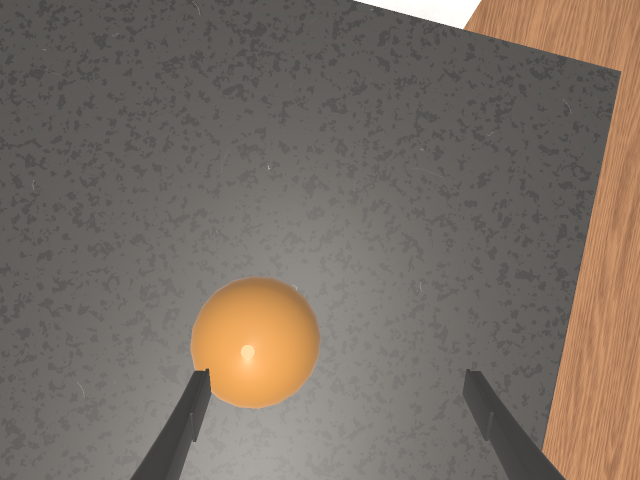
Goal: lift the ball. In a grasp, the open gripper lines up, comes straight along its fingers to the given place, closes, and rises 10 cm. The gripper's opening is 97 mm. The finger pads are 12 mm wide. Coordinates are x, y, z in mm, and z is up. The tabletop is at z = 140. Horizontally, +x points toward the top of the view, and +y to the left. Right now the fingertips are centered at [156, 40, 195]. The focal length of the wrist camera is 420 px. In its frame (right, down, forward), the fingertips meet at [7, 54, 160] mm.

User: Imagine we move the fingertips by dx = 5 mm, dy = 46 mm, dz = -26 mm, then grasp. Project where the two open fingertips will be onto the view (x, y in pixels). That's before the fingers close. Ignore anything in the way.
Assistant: [120, 353] and [340, 354]

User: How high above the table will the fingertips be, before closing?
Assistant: 29 mm

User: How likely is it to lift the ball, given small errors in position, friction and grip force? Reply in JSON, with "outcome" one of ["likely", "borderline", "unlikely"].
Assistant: {"outcome": "likely"}
